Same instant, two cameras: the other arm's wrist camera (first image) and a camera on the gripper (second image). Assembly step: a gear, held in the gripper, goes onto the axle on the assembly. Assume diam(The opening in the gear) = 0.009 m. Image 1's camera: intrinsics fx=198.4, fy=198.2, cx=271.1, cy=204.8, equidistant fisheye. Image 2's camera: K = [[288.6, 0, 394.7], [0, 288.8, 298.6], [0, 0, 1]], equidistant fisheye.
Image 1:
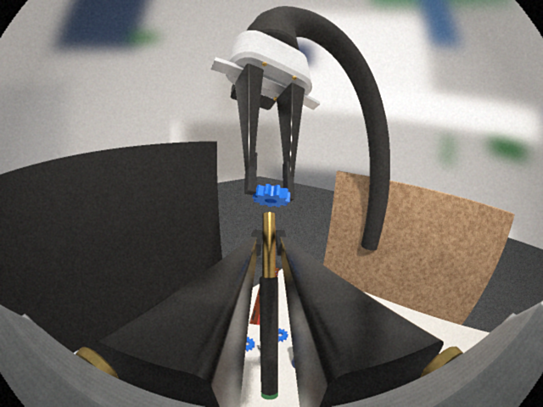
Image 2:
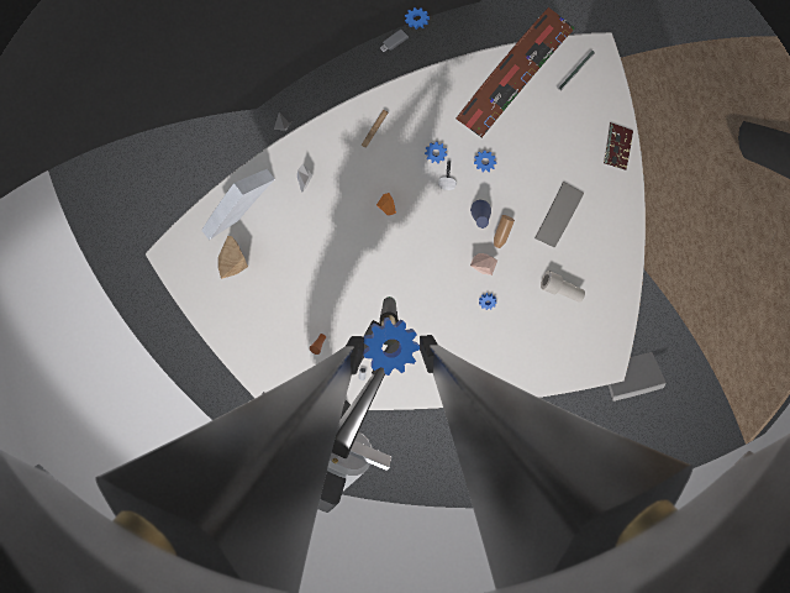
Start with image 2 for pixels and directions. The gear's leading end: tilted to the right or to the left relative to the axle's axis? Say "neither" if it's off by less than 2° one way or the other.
Left
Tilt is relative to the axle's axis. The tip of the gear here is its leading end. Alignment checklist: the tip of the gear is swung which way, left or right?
left
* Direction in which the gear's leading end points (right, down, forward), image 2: [-0.13, -0.10, 0.99]
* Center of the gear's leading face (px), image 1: (270, 201)
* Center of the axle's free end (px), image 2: (388, 337)
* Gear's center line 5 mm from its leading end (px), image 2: (391, 347)
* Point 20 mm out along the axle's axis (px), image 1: (268, 186)
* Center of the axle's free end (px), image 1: (268, 213)
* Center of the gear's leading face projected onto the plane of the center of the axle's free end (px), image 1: (270, 213)
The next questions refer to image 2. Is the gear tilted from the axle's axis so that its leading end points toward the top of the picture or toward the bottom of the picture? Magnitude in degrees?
0.2° down
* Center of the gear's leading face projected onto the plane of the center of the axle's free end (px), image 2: (390, 339)
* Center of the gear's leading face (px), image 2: (390, 344)
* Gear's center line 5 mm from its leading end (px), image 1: (271, 194)
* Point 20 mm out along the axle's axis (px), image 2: (388, 348)
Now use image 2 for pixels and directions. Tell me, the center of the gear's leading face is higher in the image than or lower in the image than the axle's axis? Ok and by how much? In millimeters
1.4 mm lower
